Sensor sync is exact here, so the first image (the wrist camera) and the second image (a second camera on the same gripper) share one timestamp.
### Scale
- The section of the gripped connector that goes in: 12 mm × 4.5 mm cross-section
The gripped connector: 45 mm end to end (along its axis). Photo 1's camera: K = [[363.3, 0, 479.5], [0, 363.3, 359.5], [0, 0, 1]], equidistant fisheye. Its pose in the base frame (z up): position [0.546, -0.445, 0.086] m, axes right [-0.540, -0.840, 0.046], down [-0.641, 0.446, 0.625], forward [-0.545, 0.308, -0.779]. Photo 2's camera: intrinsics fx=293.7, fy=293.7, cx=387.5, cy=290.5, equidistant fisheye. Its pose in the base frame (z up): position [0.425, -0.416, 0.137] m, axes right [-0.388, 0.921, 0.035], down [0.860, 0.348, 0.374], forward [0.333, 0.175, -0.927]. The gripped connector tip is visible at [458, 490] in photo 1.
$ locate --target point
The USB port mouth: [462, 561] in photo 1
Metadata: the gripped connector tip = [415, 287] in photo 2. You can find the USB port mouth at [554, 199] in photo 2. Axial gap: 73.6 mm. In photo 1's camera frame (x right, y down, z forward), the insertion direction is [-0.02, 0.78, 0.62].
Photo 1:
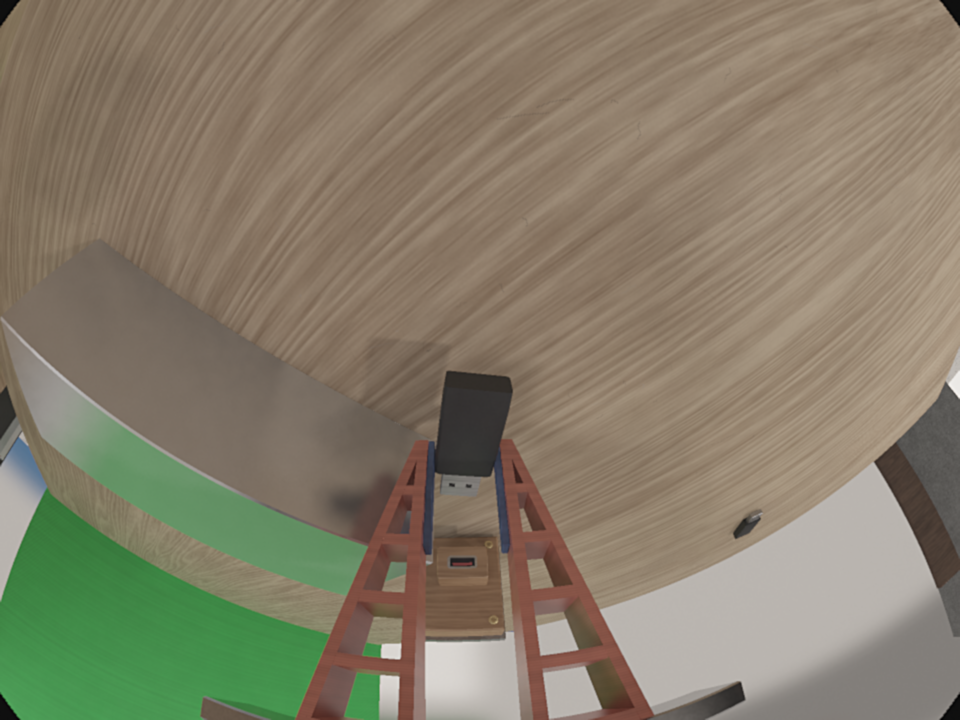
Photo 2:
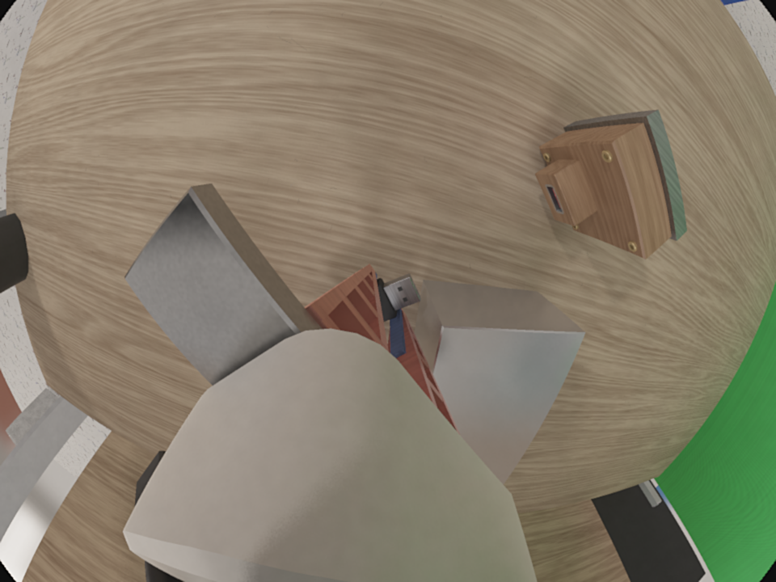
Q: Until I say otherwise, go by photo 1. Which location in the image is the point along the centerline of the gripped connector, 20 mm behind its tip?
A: [466, 449]
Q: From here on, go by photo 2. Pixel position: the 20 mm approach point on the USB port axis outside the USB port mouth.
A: [520, 220]
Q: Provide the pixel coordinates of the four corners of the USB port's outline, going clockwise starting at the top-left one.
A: [546, 186], [552, 187], [562, 212], [556, 210]
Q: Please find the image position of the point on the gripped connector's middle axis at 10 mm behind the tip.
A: [393, 295]
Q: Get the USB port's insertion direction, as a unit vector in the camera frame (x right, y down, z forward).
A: [0.84, -0.52, -0.18]
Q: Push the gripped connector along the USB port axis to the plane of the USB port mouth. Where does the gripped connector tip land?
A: [555, 199]
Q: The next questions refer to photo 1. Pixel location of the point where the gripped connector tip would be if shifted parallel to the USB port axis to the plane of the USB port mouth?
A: [462, 563]
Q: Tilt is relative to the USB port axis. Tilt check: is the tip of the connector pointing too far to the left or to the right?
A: left
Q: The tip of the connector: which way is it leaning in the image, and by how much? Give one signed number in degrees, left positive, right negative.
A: 8°
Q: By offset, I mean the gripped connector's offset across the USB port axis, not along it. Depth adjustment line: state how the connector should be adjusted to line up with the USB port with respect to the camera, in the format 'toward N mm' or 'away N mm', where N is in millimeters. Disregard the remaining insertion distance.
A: away 1 mm
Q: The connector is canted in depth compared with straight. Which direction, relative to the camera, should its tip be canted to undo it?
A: Away from the camera
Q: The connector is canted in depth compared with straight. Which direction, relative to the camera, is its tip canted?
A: Toward the camera
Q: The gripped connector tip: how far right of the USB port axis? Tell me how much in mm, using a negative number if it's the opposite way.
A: 0
